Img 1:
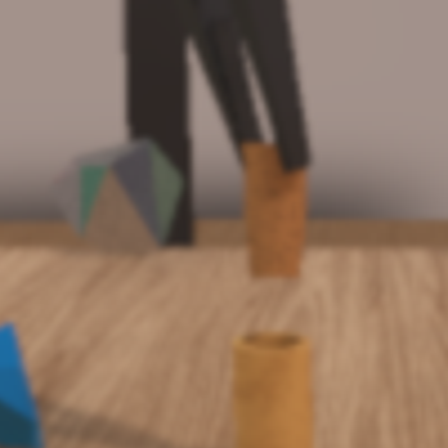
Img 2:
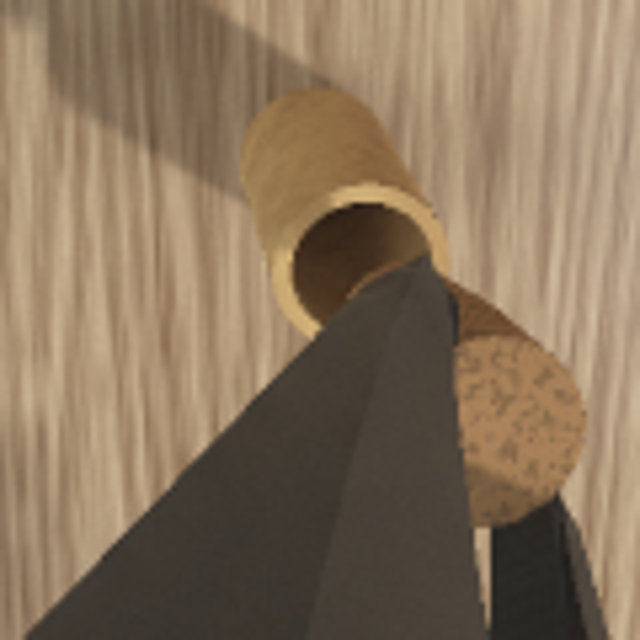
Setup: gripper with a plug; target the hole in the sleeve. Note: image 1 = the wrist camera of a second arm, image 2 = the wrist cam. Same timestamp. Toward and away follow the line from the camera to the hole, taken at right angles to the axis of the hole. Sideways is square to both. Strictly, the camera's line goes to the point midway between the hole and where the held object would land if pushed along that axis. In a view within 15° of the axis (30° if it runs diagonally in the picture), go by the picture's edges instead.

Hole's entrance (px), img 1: [271, 341]
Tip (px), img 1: [274, 276]
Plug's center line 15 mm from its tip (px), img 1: [275, 212]
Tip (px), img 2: [401, 323]
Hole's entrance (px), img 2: [362, 269]
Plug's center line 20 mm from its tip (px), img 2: [454, 389]
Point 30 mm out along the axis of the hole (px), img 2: [421, 405]
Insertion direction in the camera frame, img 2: [-0.18, -0.42, 0.89]
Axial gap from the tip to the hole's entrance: 15.0 mm
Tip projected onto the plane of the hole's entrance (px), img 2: [373, 261]
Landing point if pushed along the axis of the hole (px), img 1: [276, 340]

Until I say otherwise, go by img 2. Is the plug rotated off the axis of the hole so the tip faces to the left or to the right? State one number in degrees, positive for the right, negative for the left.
-5

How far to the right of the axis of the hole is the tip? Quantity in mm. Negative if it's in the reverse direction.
+1.4

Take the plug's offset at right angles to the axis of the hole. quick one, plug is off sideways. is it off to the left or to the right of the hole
to the right

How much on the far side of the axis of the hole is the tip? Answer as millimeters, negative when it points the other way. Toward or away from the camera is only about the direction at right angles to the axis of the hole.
-0.3

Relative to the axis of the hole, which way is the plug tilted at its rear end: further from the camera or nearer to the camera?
Nearer

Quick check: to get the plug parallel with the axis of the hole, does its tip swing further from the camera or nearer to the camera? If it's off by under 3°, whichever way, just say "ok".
Nearer
